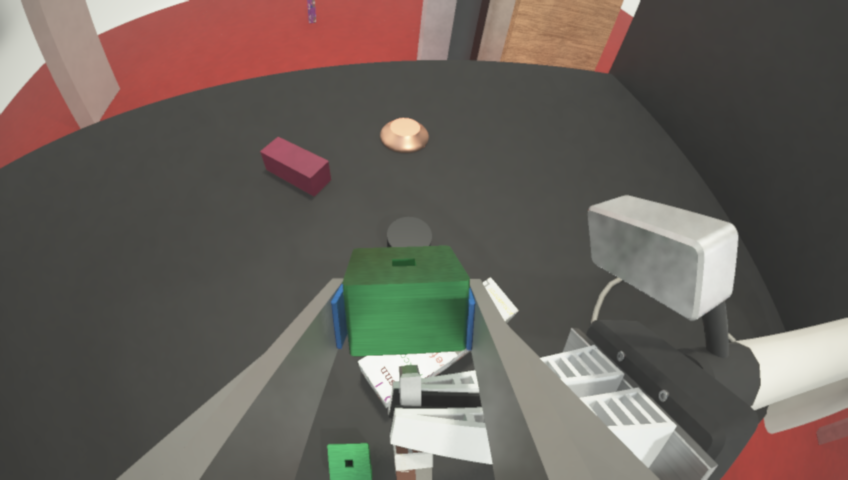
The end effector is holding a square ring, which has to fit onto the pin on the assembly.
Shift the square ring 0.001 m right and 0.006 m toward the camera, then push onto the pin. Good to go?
Not yet. Roll the square ring 3° counterclockwise, as seen from its rear end. Then make that move, and slide it straight on.
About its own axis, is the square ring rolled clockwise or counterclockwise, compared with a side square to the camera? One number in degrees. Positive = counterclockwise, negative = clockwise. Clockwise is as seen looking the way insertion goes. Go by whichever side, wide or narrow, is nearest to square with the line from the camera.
2
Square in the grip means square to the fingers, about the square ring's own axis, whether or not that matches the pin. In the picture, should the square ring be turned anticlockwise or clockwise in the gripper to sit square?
clockwise
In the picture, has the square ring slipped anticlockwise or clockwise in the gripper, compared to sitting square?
anticlockwise
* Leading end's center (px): (405,326)
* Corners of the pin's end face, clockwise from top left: (401,365), (415,364), (417,372), (402,373)
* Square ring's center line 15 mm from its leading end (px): (404,283)
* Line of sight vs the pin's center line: 54°
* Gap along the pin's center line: 0.013 m
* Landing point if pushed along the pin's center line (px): (406,359)
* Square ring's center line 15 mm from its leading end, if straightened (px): (404,283)
